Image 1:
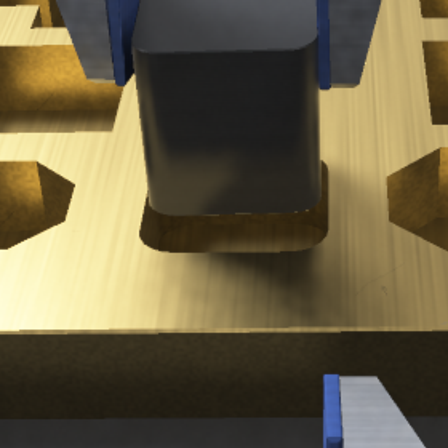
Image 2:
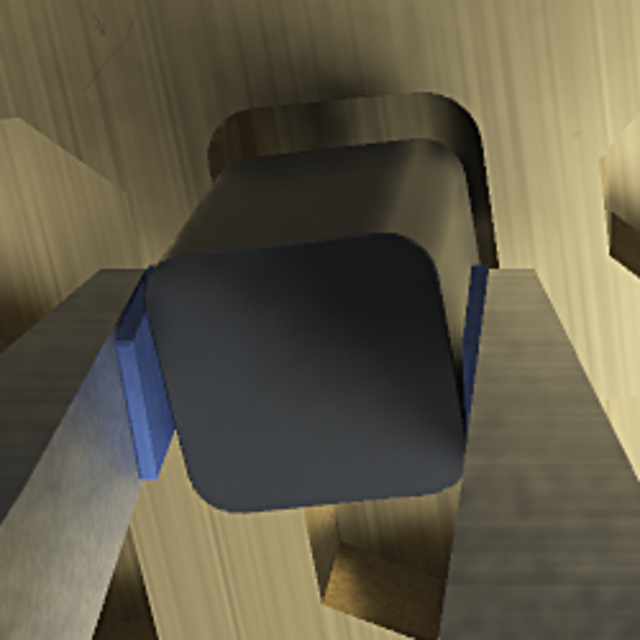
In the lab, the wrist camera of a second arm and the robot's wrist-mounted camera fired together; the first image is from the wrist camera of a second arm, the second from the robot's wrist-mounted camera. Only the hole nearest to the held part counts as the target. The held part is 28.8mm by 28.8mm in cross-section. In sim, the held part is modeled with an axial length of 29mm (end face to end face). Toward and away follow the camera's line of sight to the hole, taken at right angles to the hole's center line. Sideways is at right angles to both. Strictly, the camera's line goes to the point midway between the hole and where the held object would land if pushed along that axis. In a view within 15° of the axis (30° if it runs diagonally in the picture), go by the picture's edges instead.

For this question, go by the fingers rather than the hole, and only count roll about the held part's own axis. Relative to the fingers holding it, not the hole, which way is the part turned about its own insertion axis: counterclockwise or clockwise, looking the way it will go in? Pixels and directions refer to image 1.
Counterclockwise

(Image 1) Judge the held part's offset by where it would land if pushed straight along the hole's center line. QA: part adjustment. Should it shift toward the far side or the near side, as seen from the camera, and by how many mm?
Near side, 2.6 mm

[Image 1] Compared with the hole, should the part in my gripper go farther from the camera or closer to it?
It should go closer to the camera.
